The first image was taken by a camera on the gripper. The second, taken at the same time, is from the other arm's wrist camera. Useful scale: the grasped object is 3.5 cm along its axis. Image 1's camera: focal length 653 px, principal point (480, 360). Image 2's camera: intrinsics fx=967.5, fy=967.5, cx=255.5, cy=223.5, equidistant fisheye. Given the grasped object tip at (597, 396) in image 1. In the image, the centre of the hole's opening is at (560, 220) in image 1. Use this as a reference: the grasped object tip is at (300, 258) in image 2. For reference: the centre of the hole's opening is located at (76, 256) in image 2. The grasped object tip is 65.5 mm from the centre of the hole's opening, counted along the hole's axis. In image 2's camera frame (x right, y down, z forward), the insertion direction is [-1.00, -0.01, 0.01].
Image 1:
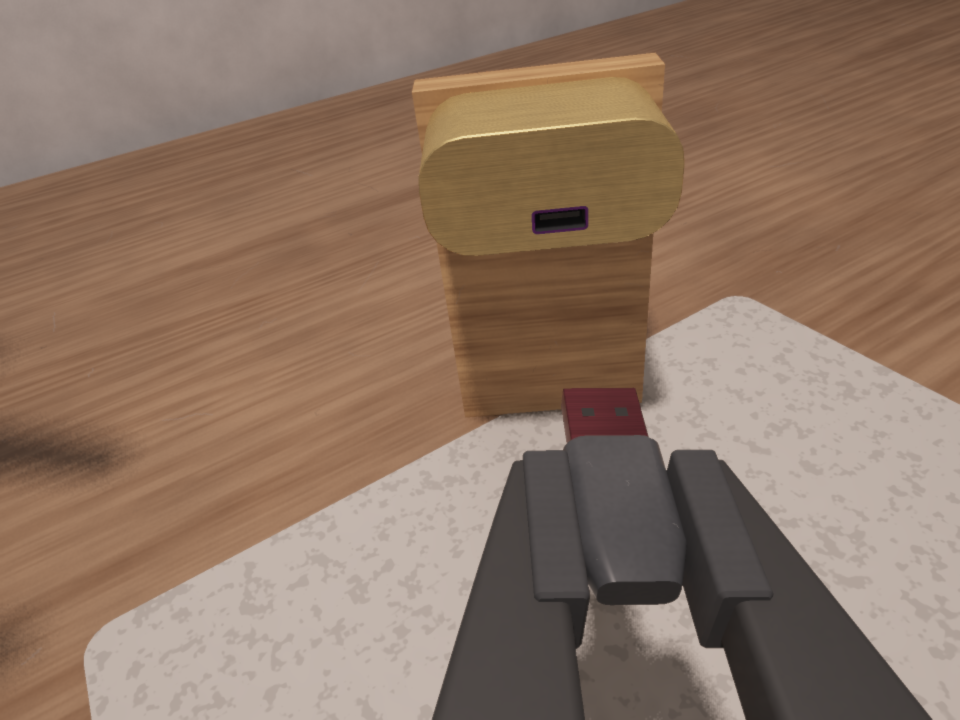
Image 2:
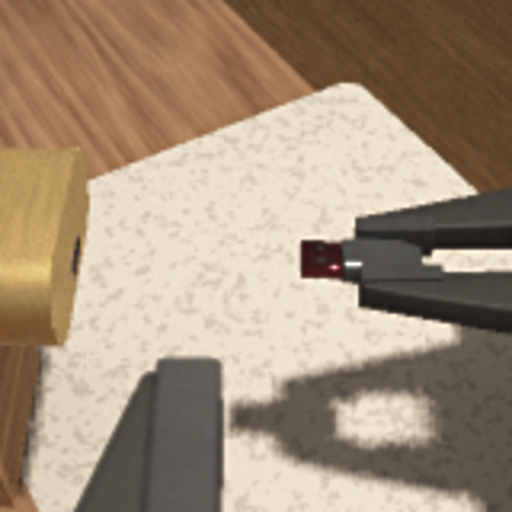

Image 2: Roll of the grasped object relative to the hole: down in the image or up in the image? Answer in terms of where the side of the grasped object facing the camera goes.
Up
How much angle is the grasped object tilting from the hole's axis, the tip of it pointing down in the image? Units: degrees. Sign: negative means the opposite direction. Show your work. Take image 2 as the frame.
Tip at (300, 258)
30 mm back along its center line: (402, 262)
If it were straight, that would be at (403, 259)
The difference has a component of 3.5 px down in the image
At about 3.44 px/mm, that's 3.5 / 3.44 = 1.0 mm
Its rear end leans asin(1.0 / 30) = 2° that way, so its tip points up in the image
So: -2
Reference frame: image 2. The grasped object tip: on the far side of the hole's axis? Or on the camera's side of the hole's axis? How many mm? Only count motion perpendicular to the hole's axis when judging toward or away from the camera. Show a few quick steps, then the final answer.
Image 2: tip at (300, 258), hole at (76, 256)
Image 1: tip at (597, 396), hole at (560, 220)
Let g be the gap along the axis, d the offset away from image 2's camera, and s the offset downward in image 2
s ≈ 0.0 mm
In image 2 it looks 64.1 mm out along the axis: 0.98 g + 0.19 d = 64.1
In image 1 it looks 29.6 mm out along the axis: 0.46 g + 0.75 d + 0.47 s = 29.6
Solving: g = 65.6 mm, d = -0.7 mm
So: Camera's side, 0.7 mm
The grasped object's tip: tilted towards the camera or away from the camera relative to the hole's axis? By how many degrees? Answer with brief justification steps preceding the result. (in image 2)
If it were straight, the grasped object would be seen about 92° from end-on
It's seen about 94° from end-on
Its rear end leans 94 - 92 = 2° away from the camera, so its tip points towards the camera
So: Towards, 2 degrees
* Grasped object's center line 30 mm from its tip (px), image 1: (631, 556)
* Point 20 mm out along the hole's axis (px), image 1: (569, 261)
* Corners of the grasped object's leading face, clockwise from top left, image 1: (562, 387), (635, 386), (631, 405), (560, 406)
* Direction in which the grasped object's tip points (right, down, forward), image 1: [-0.01, -0.66, 0.75]
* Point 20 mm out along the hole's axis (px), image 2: (143, 257)
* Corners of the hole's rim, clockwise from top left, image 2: (77, 235), (80, 246), (74, 278), (71, 266)
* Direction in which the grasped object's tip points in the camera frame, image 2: [-1.00, -0.04, -0.03]
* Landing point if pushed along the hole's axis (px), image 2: (75, 256)
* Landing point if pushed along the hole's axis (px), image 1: (557, 218)
